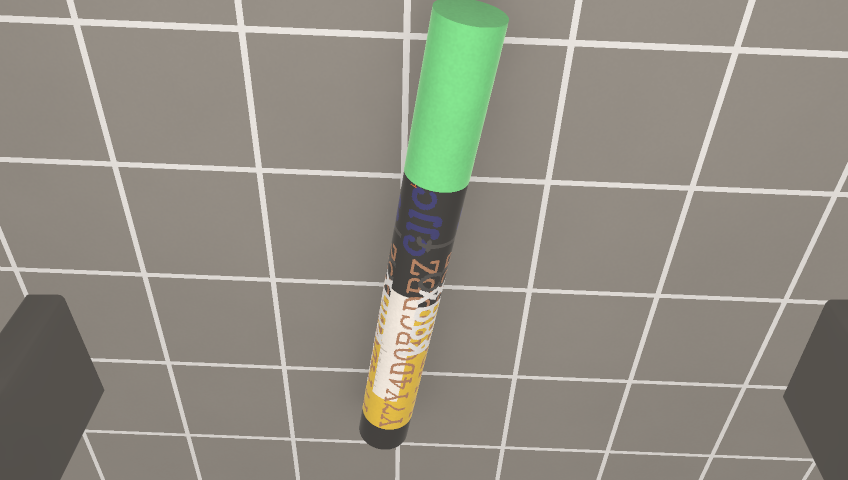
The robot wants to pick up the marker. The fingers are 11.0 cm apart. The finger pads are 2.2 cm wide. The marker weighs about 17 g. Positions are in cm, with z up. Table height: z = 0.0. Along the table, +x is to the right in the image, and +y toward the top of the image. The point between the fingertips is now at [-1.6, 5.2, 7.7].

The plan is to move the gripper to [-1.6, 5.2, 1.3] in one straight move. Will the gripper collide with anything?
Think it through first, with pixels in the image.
Path of the gripper's tip: [439, 347] to [440, 141]
Height above the table: 7.7 cm to 1.3 cm
Nothing is in the way.
Answer: No

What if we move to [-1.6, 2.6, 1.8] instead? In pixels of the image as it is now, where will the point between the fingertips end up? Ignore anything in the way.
[439, 245]

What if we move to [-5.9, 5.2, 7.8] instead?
[165, 346]
